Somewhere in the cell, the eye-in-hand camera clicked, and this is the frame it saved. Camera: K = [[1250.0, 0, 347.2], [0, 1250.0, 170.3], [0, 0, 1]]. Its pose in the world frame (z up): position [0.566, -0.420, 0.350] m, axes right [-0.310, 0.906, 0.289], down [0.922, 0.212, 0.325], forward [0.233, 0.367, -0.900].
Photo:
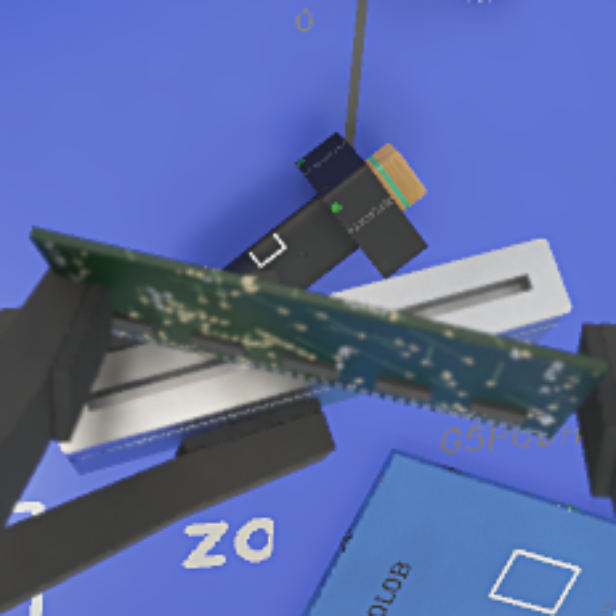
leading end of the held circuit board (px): (320, 379)
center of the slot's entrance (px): (316, 340)
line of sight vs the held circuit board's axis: 13°
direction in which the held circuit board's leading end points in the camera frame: [0.00, 0.38, 0.93]
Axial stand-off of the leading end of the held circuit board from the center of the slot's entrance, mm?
Hard to tell when looking along the axis: roughly 0 to 15 mm. A side view would settle it.
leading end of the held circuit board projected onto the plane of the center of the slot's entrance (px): (318, 384)
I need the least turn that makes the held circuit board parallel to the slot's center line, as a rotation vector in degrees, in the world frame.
[-4, 0, -4]
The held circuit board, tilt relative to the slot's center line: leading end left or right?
right
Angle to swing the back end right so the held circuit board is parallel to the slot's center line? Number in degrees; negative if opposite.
6
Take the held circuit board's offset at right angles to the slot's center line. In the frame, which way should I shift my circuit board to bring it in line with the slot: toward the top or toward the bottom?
top
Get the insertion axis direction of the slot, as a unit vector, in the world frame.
[0.59, 0.33, -0.74]
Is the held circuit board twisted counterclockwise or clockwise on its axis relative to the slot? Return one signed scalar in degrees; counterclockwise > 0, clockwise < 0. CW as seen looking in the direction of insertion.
-31
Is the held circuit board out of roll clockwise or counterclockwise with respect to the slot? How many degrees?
clockwise, 31°
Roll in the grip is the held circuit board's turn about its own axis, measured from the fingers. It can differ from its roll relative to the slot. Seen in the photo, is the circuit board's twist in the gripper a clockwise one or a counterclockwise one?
It's a clockwise twist.
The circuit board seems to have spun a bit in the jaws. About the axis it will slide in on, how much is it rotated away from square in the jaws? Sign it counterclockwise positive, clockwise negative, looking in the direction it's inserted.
-8°
